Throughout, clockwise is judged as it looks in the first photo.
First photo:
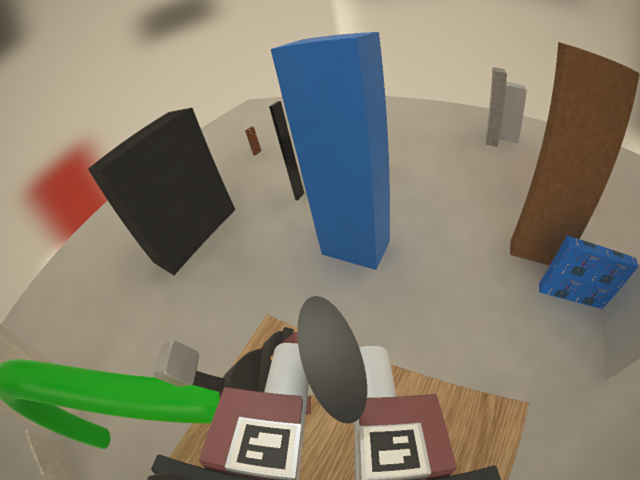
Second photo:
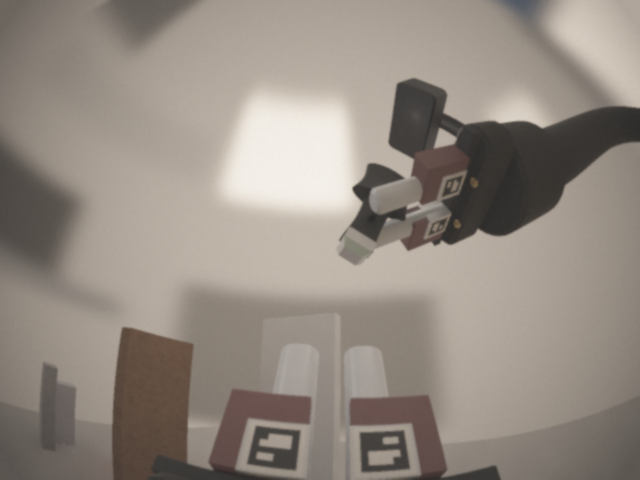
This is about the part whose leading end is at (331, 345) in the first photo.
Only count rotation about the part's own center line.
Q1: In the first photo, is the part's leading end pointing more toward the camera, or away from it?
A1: Away
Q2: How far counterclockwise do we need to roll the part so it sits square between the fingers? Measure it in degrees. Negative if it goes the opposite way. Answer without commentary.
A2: -19
